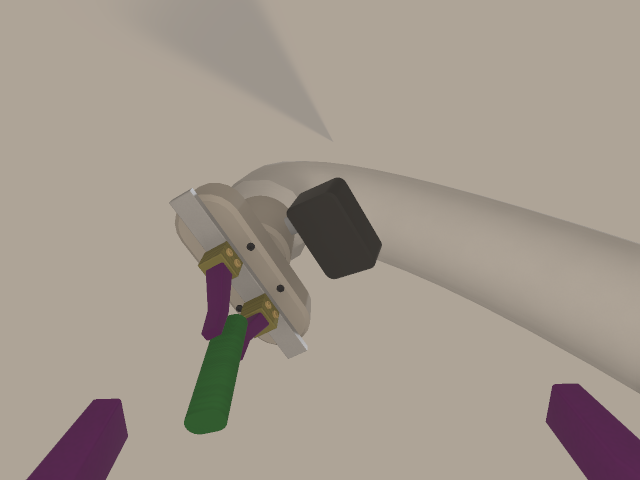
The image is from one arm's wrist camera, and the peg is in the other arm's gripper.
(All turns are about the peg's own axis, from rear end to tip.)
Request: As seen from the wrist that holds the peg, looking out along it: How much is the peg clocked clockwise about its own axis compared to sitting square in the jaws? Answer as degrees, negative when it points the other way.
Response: -16
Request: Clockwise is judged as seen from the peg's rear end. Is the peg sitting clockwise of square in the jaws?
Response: no
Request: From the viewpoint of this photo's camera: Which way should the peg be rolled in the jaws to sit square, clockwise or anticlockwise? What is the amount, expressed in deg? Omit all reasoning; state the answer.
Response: 16° anticlockwise
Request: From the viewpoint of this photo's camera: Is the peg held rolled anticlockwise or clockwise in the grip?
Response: clockwise
